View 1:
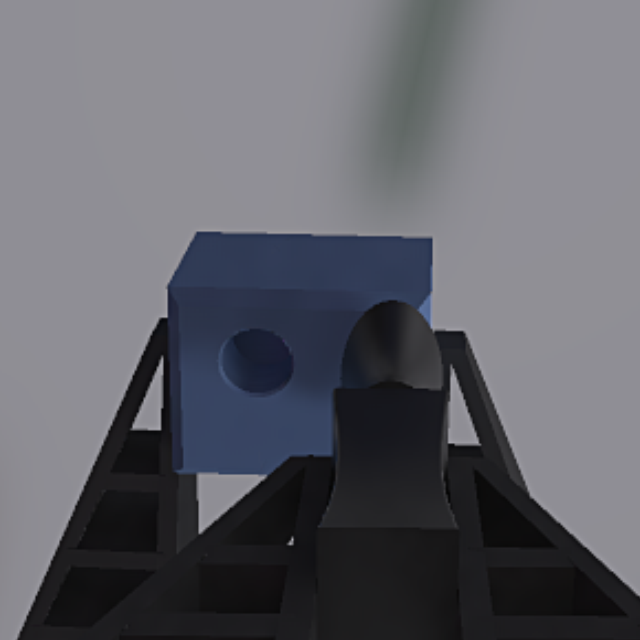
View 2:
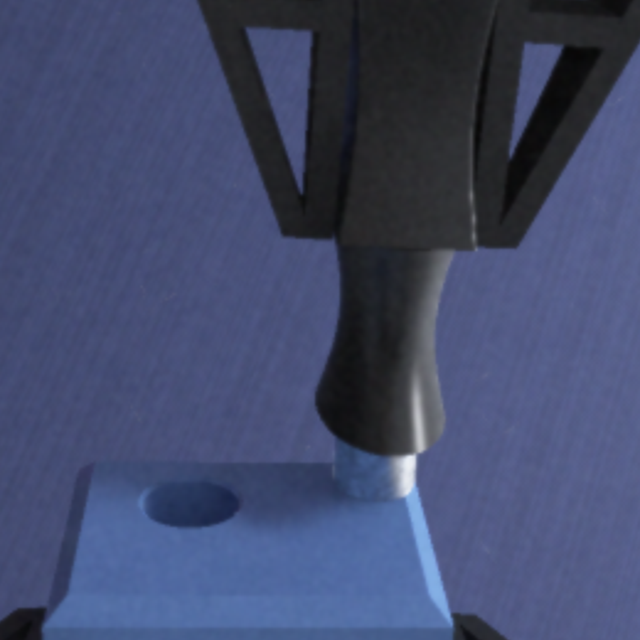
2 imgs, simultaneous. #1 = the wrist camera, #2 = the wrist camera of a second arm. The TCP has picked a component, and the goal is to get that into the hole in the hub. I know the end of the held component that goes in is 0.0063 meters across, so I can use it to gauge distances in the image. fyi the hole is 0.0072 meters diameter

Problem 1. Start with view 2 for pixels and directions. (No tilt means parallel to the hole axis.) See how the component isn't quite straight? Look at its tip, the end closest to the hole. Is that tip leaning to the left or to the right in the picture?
Left
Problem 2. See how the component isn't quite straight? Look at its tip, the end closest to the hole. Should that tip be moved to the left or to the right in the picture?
Right
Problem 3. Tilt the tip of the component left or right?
Right
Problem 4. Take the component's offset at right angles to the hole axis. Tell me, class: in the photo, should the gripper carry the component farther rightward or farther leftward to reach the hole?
It should carry it farther leftward.
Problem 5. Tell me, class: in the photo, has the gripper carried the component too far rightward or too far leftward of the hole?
It has carried it too far rightward.
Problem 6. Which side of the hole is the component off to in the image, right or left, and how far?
Right, 13.7 mm
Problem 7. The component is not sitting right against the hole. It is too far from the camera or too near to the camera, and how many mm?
Too far from the camera, by 2.9 mm.
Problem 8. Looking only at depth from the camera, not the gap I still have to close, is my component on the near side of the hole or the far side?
It's on the far side.
